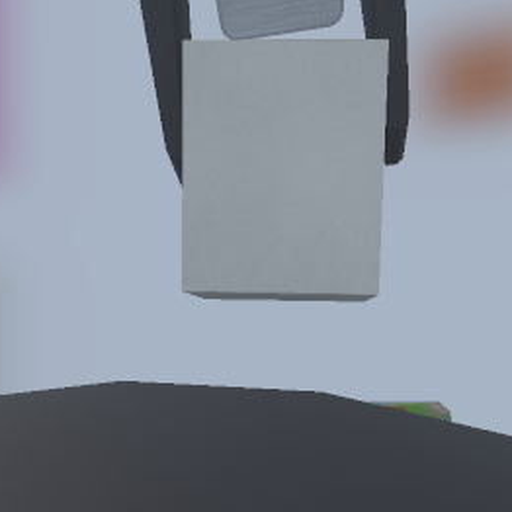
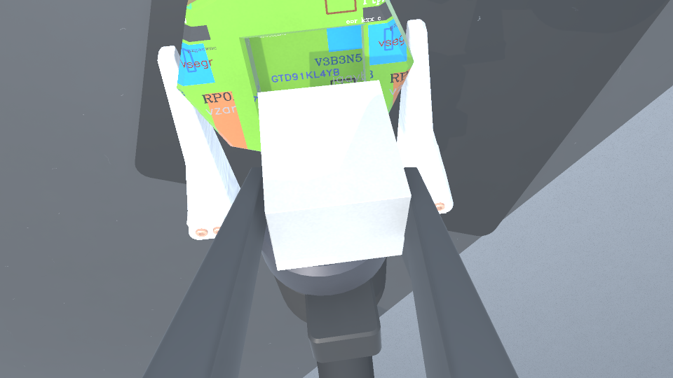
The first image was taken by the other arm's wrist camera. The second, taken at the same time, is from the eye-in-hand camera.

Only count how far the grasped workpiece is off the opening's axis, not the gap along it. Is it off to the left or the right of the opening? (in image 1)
right
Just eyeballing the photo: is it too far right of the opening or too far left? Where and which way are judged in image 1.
It's too far right.
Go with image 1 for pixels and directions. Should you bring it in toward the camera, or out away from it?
Out away from it
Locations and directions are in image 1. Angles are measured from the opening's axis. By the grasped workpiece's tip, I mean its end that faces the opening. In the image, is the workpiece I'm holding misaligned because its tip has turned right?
No
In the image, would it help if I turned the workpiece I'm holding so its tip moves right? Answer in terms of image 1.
Yes
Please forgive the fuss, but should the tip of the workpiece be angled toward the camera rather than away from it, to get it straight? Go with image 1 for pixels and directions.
Yes
